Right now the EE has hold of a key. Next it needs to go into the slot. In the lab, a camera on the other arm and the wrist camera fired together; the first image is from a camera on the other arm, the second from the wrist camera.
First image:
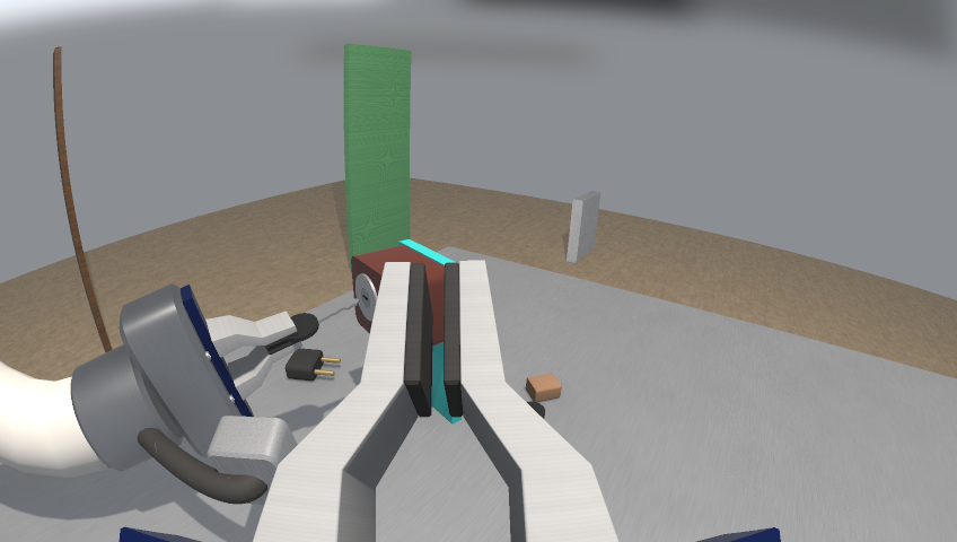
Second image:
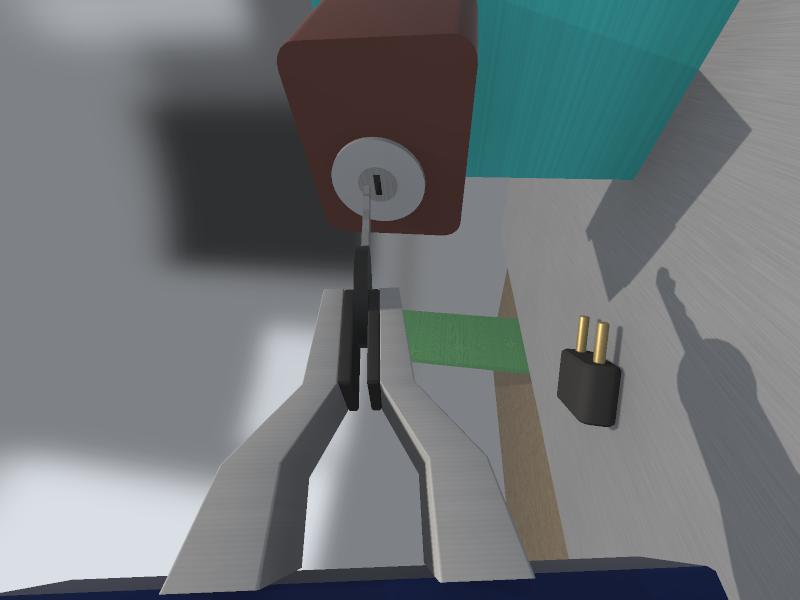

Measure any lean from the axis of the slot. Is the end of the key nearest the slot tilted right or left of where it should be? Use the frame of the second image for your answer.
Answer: left

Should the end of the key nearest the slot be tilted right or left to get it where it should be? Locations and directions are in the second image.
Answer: right

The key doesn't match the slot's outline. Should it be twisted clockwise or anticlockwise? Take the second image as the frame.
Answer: anticlockwise

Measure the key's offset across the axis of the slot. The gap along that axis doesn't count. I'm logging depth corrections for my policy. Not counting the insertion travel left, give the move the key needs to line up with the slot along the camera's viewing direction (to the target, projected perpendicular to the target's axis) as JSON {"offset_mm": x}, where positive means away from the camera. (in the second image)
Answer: {"offset_mm": 3.3}

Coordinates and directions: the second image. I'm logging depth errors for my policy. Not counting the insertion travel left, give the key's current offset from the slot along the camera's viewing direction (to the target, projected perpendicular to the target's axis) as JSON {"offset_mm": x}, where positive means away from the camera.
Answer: {"offset_mm": -3.3}

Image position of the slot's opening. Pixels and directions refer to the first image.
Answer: (365, 297)

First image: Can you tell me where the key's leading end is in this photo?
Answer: (358, 300)

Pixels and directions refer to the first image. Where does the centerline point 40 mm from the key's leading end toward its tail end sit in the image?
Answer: (301, 326)

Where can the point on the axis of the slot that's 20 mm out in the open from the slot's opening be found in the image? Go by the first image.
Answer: (337, 305)

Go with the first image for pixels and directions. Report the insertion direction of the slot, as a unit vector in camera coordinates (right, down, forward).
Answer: [0.77, -0.22, 0.60]

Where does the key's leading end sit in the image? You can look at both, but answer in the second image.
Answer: (367, 187)

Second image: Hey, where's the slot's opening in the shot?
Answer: (377, 185)

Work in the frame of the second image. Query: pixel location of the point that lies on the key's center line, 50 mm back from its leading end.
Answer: (363, 330)

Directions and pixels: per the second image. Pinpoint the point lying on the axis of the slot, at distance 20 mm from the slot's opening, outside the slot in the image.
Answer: (366, 227)

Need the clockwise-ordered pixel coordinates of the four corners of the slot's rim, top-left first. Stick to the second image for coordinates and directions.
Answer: (373, 174), (379, 174), (382, 194), (376, 194)

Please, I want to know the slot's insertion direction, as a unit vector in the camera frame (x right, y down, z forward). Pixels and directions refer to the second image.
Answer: [0.14, -0.81, 0.56]

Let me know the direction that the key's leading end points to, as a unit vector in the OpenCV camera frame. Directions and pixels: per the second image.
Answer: [-0.03, -0.82, 0.57]

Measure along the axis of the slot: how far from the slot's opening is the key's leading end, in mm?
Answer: 6.8 mm

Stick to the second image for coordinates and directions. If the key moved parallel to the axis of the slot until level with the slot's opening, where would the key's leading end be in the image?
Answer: (371, 173)

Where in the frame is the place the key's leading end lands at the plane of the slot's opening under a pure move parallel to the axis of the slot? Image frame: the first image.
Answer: (368, 297)

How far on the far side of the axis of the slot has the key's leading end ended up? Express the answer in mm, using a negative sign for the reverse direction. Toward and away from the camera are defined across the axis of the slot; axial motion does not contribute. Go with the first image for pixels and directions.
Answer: -4.5

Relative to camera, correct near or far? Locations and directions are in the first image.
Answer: Far
